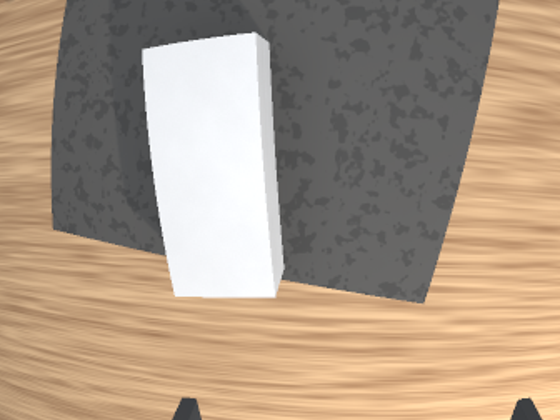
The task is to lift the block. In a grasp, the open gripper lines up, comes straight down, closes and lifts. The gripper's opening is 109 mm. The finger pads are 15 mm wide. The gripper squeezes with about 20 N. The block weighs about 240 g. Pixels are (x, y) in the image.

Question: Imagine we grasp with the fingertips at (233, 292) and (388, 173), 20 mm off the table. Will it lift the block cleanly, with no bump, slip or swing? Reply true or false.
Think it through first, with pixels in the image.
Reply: Way in: a finger hits the block at (215, 296).
Answer: false
